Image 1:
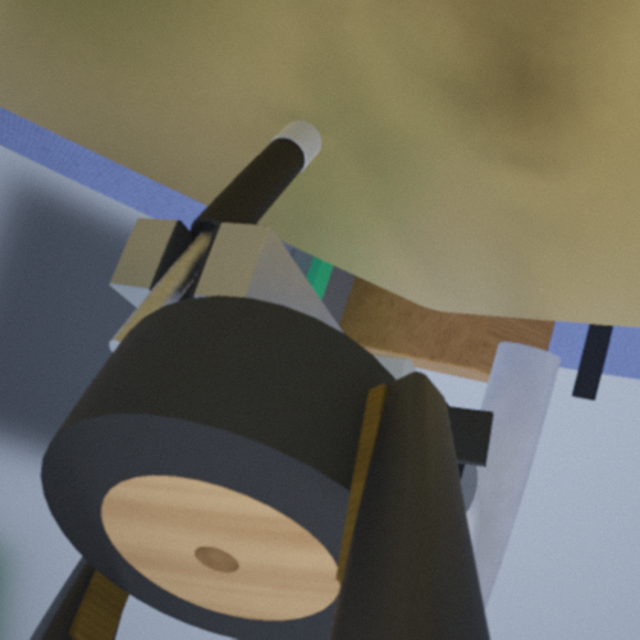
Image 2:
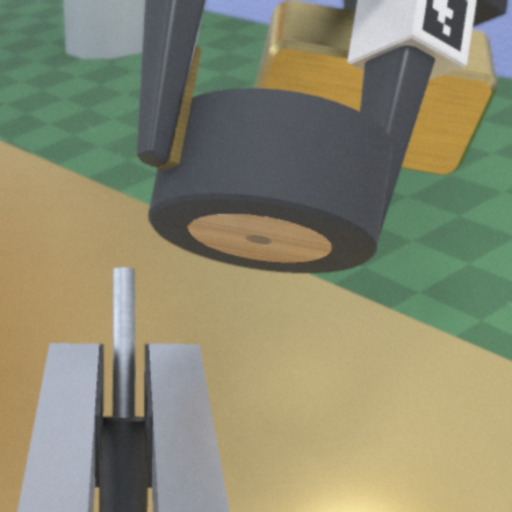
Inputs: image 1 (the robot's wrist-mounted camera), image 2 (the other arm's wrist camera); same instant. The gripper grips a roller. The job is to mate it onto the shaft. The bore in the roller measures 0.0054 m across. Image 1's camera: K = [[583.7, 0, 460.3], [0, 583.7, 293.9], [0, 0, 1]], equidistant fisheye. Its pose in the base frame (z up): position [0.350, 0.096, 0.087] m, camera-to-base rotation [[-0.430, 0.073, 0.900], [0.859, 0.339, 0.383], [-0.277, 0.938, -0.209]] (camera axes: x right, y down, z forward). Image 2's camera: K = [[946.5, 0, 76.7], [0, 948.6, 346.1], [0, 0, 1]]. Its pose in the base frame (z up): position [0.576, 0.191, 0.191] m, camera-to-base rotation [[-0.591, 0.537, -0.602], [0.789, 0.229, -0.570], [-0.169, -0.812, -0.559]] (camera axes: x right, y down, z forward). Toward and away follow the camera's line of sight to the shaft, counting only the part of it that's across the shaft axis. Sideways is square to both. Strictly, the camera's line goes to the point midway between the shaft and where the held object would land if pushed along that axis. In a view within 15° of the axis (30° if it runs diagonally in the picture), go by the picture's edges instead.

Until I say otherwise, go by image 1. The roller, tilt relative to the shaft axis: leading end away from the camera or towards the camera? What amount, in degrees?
Away, 14 degrees
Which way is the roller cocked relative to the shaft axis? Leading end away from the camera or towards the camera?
Away
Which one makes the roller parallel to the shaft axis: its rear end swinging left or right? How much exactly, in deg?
Left, 3 degrees
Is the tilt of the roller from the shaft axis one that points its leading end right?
No
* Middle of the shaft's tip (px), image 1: (121, 351)
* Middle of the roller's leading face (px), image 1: (260, 433)
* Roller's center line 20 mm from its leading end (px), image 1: (218, 552)
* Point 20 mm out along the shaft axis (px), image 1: (51, 450)
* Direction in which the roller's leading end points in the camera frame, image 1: [0.00, -0.51, 0.86]
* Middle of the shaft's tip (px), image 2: (124, 269)
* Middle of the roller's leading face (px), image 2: (258, 239)
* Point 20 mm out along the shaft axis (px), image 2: (125, 171)
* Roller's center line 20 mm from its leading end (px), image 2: (275, 145)
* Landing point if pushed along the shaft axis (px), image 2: (258, 266)
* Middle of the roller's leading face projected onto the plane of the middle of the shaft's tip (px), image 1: (274, 404)
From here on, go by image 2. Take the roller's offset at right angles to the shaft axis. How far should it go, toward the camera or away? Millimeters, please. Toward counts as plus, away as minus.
-3.5 mm
